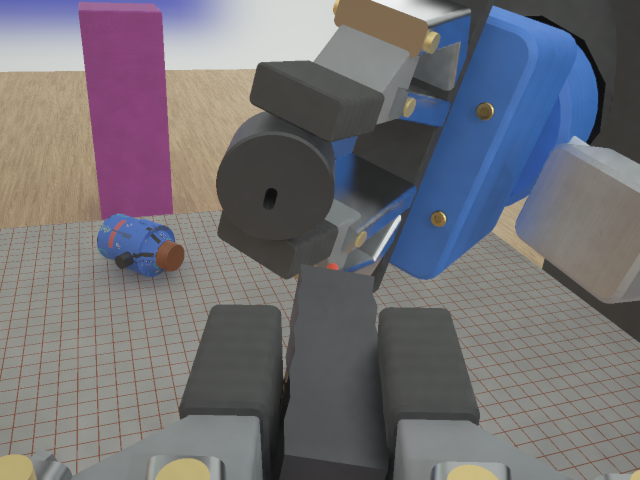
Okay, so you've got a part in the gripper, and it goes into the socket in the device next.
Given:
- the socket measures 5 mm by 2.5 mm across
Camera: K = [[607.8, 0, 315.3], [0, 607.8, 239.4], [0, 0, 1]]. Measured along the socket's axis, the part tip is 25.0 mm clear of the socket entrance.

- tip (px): (331, 272)
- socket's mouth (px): (270, 199)
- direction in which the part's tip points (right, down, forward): [0.03, -0.47, 0.88]
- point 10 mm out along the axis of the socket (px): (265, 220)
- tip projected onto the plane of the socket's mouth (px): (332, 210)
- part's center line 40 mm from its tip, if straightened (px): (328, 456)
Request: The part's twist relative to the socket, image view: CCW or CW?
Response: CCW
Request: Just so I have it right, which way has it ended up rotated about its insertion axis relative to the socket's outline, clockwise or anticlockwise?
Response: Anticlockwise
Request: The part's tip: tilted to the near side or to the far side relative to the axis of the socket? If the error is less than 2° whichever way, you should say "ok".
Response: ok
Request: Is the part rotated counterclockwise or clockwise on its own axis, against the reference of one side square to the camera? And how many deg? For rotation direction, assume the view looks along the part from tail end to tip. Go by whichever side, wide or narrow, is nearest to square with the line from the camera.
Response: clockwise, 10°
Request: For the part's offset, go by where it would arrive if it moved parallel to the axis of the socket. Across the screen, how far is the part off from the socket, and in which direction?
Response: 13.0 mm to the right
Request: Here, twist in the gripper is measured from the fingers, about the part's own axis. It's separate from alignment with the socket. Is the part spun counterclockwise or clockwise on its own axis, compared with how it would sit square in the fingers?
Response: clockwise
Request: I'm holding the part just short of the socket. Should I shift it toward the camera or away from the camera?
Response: I should shift it toward the camera.
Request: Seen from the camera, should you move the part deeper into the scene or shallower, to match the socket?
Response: Shallower
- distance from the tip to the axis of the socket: 13.0 mm
